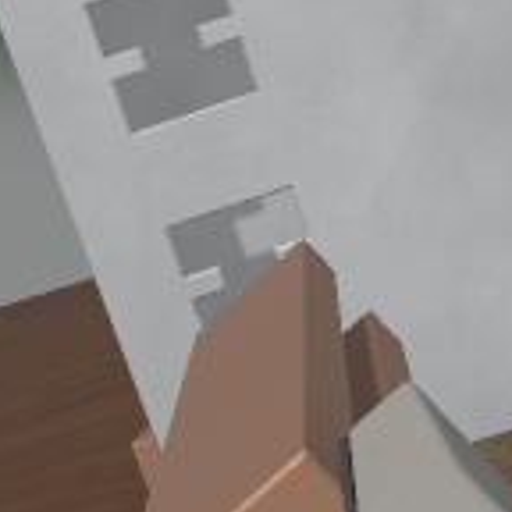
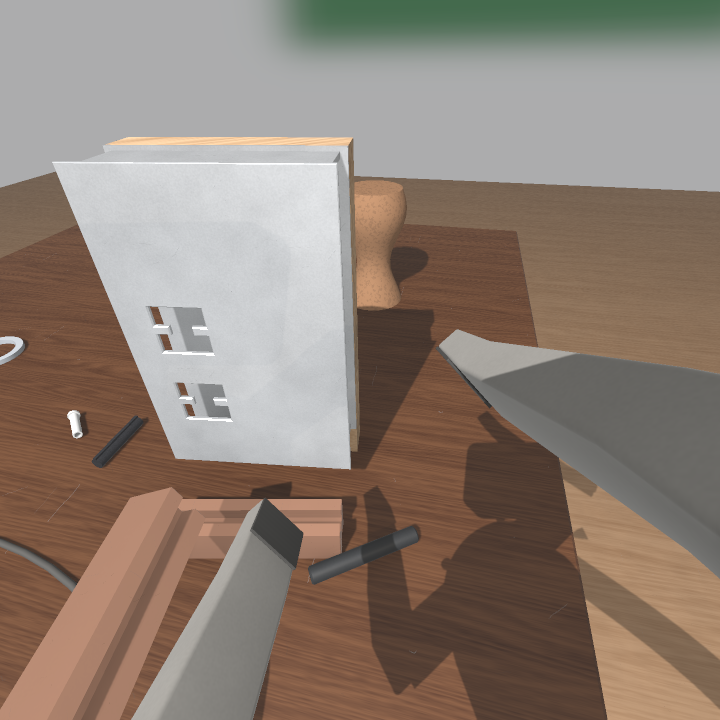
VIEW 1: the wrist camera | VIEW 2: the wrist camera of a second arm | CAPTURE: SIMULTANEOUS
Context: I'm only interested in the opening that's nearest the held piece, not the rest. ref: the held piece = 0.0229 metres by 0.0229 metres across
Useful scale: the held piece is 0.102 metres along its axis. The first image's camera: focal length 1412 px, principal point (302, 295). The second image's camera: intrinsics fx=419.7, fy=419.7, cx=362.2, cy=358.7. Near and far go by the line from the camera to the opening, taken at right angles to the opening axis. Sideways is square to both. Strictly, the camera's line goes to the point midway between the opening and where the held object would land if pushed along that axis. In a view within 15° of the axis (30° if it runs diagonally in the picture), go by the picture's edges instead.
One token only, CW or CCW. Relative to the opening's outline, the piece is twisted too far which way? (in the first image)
CCW

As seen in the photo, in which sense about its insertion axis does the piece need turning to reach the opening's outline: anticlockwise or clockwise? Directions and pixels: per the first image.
clockwise

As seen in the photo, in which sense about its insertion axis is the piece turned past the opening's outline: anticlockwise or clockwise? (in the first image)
anticlockwise

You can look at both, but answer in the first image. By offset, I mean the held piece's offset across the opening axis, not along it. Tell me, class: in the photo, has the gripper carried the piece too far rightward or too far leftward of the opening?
It has carried it too far rightward.

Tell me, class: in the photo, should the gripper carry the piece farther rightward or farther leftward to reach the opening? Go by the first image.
It should carry it farther leftward.

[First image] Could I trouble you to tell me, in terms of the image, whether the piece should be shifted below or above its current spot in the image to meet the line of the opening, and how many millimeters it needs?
Below, 2.0 mm
